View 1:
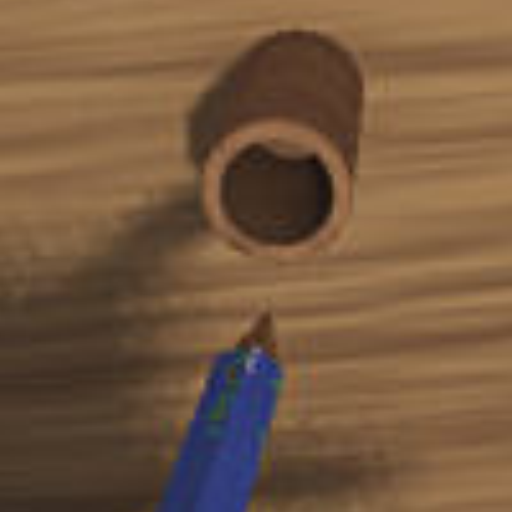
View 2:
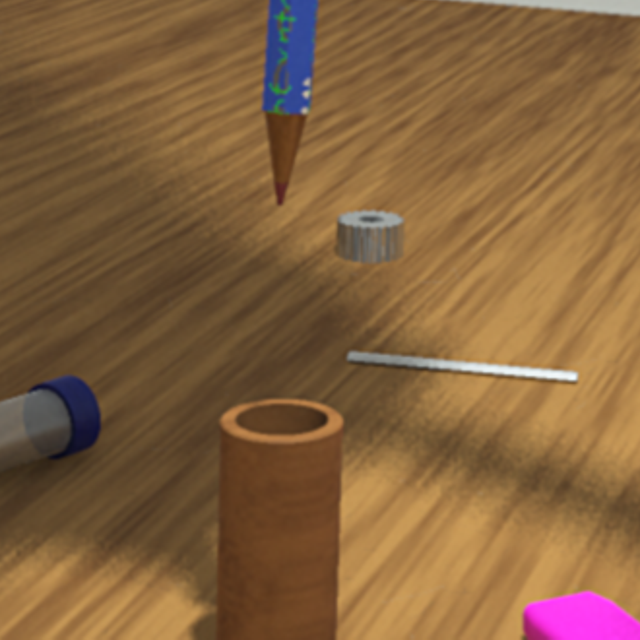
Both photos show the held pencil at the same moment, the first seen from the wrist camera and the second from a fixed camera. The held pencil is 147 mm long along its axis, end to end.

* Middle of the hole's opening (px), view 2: x=282, y=419

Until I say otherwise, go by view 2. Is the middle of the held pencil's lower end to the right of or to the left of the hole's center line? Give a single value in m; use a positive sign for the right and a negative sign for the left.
-0.0014

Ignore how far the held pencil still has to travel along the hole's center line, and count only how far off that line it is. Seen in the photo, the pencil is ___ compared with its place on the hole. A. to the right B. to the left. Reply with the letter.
B
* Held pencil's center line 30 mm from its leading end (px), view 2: x=291, y=42
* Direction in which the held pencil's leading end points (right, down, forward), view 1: [-0.01, -0.33, 0.94]
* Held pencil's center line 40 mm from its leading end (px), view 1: x=216, y=470
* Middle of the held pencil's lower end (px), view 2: x=279, y=205
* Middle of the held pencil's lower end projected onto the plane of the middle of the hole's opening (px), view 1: x=290, y=196
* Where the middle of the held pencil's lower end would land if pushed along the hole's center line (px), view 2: x=274, y=422
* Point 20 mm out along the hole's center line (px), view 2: x=284, y=316

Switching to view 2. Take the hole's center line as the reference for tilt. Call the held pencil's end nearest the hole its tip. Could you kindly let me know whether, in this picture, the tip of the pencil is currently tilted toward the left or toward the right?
The tip is tilted toward the left.

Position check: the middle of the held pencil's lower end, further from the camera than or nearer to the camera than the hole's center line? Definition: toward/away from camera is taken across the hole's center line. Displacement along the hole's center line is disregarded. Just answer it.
Nearer

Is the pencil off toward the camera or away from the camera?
toward the camera
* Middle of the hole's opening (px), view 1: x=276, y=193

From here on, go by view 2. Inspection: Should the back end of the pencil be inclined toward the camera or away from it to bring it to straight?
The back end should be inclined 3° toward the camera.

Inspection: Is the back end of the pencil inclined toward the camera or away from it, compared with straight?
The back end is inclined 3° away from the camera.
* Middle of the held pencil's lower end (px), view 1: x=267, y=318
